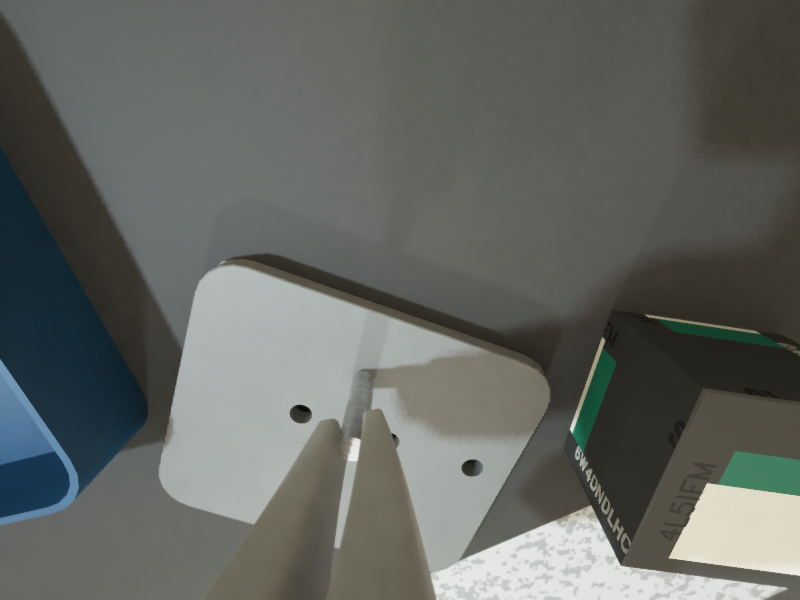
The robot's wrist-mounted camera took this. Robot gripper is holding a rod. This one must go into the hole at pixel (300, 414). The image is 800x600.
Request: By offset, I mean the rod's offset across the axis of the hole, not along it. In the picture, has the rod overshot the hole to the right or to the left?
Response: It has overshot to the right.

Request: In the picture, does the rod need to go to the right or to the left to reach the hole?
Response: It needs to go to the left.

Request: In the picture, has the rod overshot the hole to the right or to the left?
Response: It has overshot to the right.

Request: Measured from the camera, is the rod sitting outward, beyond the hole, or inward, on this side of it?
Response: Inward

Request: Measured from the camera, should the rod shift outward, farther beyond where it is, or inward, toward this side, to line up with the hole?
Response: Outward

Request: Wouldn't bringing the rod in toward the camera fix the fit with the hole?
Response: No
